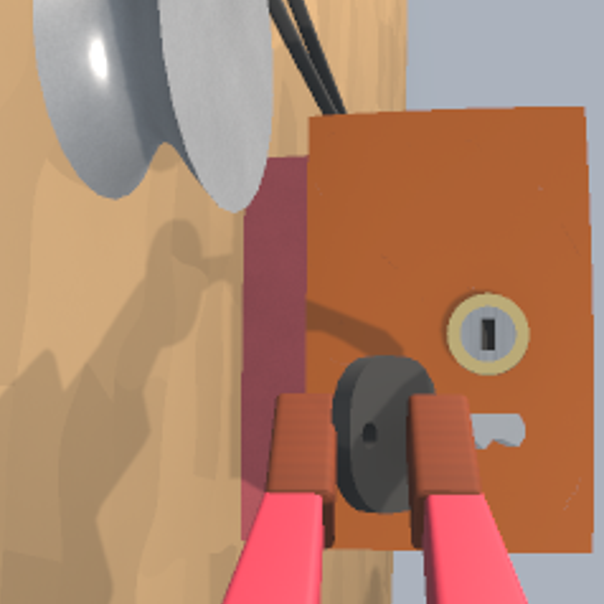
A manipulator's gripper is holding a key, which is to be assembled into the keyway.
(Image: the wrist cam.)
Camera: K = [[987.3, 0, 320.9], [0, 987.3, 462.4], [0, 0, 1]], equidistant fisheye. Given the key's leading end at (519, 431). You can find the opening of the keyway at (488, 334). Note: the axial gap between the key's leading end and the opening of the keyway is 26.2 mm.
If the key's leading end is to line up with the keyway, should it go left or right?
Left
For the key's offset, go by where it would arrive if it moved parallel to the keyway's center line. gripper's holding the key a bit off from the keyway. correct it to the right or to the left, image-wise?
to the left
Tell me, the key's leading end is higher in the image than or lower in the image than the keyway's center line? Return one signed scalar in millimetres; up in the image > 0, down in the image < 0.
-23.3
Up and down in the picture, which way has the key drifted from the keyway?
Down
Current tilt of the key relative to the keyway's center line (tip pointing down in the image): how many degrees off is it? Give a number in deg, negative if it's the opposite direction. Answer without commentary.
-2.1
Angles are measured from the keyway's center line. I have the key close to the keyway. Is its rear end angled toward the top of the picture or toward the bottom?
Bottom
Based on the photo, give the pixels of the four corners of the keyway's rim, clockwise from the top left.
(481, 318), (494, 318), (494, 350), (481, 350)
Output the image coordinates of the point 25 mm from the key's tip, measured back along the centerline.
(455, 432)
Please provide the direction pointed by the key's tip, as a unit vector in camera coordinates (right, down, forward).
[0.63, -0.04, 0.78]
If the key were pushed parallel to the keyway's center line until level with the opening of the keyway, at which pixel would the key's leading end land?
(520, 434)
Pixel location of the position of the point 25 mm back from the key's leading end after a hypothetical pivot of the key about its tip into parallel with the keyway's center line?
(517, 426)
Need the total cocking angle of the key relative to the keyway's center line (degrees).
26.9°
